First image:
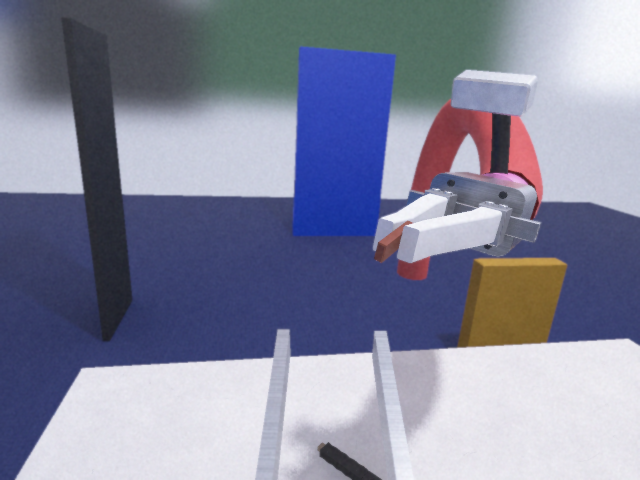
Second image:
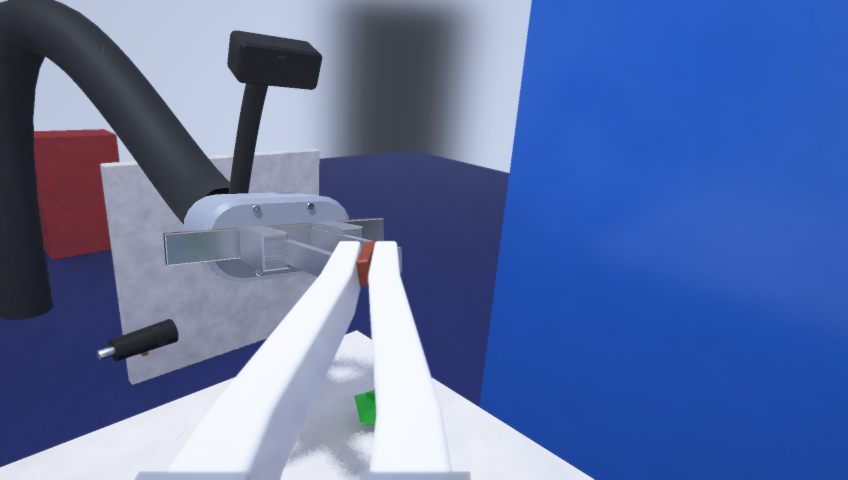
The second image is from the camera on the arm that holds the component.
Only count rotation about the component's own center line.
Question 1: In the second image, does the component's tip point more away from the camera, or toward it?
Away
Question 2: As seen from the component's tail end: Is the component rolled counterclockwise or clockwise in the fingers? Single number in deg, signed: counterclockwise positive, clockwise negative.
7
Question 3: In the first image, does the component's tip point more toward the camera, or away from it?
Toward
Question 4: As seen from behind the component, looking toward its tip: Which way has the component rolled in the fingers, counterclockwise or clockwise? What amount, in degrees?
Counterclockwise, 7°
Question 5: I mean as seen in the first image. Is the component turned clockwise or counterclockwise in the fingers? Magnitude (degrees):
Clockwise, 7°
